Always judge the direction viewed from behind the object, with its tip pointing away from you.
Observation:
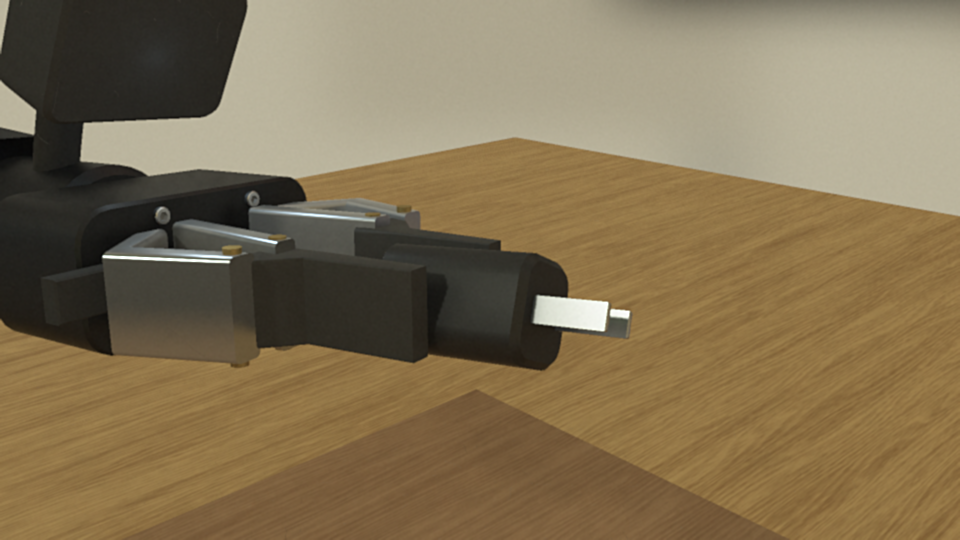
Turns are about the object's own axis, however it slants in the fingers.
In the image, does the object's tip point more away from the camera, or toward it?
Toward

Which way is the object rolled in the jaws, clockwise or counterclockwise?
Counterclockwise
